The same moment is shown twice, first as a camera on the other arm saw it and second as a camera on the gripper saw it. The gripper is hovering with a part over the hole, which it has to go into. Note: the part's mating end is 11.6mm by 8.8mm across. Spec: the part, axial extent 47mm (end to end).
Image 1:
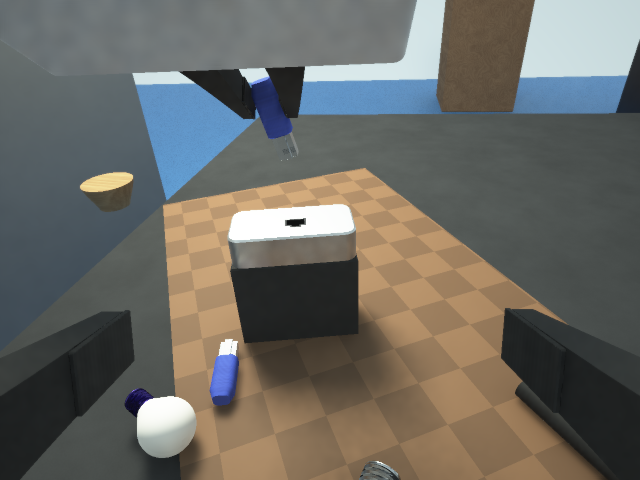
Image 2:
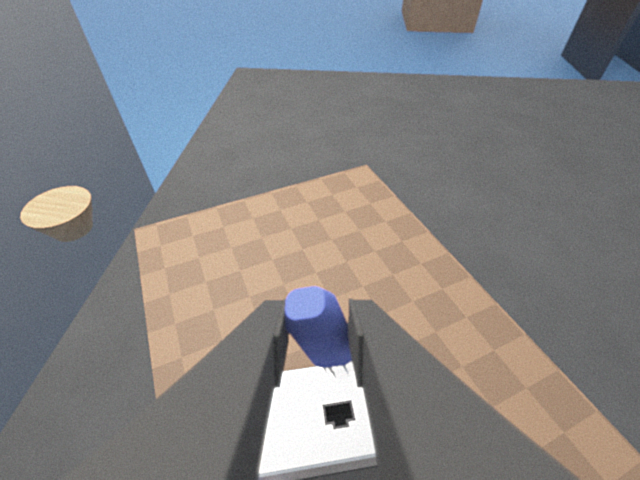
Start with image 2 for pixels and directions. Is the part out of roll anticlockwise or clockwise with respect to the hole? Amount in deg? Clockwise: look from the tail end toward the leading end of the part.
8 degrees clockwise
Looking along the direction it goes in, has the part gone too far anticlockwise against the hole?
No
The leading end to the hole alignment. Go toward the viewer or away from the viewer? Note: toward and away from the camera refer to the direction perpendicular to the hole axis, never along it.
Toward
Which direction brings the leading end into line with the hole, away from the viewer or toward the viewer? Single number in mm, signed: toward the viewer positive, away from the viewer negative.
3
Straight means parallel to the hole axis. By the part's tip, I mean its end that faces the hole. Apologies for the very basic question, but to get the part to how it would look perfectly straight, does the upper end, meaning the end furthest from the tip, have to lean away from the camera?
Yes
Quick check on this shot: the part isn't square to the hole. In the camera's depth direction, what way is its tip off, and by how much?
Away from the camera, 6°
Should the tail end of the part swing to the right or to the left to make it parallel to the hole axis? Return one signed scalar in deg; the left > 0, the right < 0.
-14
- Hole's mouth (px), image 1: [295, 222]
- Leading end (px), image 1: [289, 156]
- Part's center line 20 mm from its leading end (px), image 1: [277, 125]
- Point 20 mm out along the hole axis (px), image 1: [292, 194]
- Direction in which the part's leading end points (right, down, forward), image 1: [0.31, 0.79, 0.53]
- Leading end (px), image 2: [342, 363]
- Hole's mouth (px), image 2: [338, 412]
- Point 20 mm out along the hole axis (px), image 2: [340, 396]
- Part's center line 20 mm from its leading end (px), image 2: [329, 342]
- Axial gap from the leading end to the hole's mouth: 45 mm
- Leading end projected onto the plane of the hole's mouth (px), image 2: [337, 404]
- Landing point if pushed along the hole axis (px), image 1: [295, 219]
